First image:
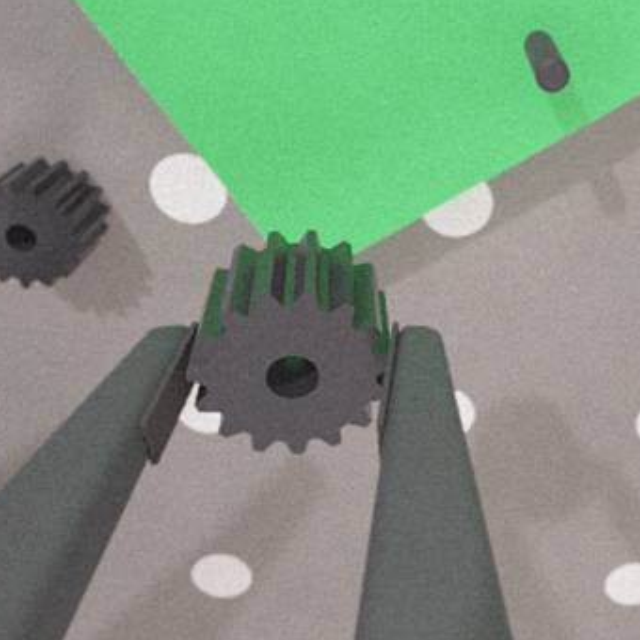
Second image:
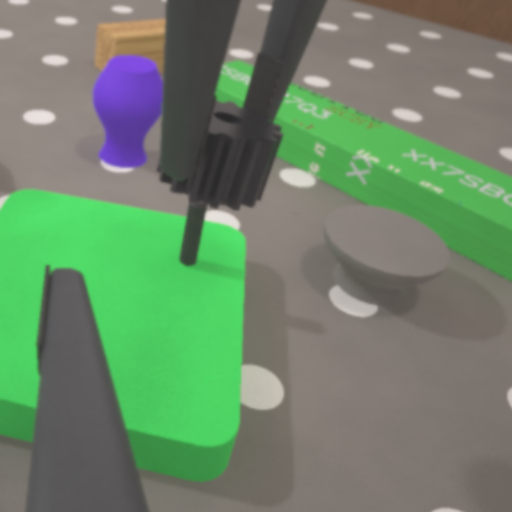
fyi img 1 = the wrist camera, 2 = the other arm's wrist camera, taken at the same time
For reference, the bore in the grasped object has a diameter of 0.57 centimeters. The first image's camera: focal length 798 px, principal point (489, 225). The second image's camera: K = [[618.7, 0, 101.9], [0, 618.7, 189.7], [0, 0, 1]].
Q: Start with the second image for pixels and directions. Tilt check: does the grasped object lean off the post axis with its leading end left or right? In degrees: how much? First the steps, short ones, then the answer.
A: Leading end at (208, 182)
10 mm back along its center line: (221, 138)
If it were straight, that would be at (216, 139)
The difference has a component of 4.7 px right
At about 5.17 px/mm, that's 4.7 / 5.17 = 0.9 mm
Its tail end leans asin(0.9 / 10) = 5° that way, so its leading end points left
Answer: 5° left

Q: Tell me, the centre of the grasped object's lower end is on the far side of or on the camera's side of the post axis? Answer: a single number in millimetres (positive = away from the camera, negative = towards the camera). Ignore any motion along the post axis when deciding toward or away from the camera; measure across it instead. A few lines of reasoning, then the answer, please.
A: The second image: leading end at (208, 182), post at (198, 200)
The first image: leading end at (297, 306), post at (553, 76)
Let g be the gap along the axis, d the offset away from the second image's camera, and s the offset to the right in the second image
s ≈ 1.5 mm
In the second image it looks 3.9 mm out along the axis: 0.85 g + 0.53 d = 3.9
In the first image it looks -40.4 mm across the axis (right is positive): 1.0 d + 0.05 s = -40.4
Solving: g = 29.8 mm, d = -40.5 mm
Answer: -40.5

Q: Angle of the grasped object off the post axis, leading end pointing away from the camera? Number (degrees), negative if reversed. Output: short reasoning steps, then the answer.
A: Leading end at (208, 182)
10 mm back along its center line: (221, 138)
If it were straight, that would be at (216, 139)
The difference has a component of 2.2 px away from the camera
At about 2.25 px/mm, that's 2.2 / 2.25 = 1.0 mm
Its tail end leans asin(1.0 / 10) = 6° that way, so its leading end points towards the camera
Answer: -6
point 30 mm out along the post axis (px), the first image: (583, 142)
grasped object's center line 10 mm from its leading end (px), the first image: (294, 353)
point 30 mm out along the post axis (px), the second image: (216, 103)
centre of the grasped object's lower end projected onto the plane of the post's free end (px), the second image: (187, 293)
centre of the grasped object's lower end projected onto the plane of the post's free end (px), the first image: (330, 210)

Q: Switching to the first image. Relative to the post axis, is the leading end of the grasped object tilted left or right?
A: left

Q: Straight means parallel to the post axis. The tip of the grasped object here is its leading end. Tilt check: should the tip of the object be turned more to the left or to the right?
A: right
